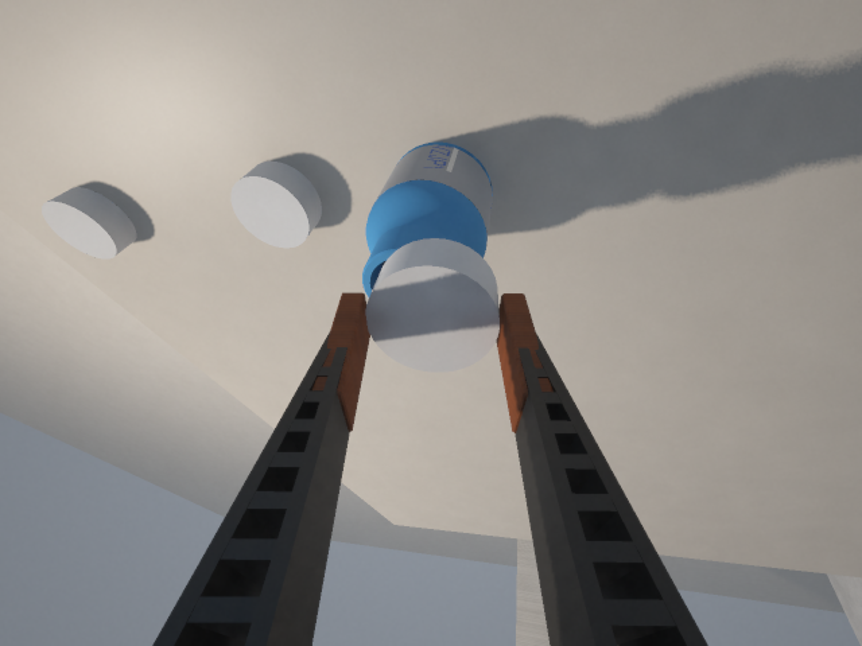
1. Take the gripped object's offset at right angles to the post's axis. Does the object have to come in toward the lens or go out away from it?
out
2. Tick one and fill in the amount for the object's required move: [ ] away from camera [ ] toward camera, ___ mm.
Away from camera, 8 mm
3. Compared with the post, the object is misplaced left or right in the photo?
Right
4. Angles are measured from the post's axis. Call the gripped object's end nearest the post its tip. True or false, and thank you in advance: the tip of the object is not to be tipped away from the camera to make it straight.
True
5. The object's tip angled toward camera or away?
away
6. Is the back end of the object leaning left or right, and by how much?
Right, 1.7°
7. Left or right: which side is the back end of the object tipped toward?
Right
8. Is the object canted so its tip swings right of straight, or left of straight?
Left
